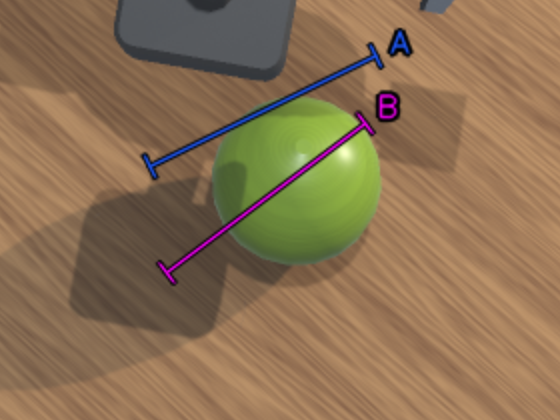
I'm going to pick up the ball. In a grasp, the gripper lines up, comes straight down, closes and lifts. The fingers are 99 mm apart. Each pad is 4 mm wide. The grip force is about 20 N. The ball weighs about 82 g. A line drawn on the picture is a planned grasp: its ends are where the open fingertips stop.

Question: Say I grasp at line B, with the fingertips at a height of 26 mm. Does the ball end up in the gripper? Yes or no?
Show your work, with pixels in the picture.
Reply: Open fingertips: (166, 272) and (365, 123)
Way in: clear.
The fingers overlap it by 38 mm from their tips.
Width at the pads: 63 mm
Once gripped, the pads press on it head-on.
Weight: about 82 g
Center of mass: (296, 181), 3 mm horizontally from the middle of where it's gripped
The pads can hold that.
Answer: Yes
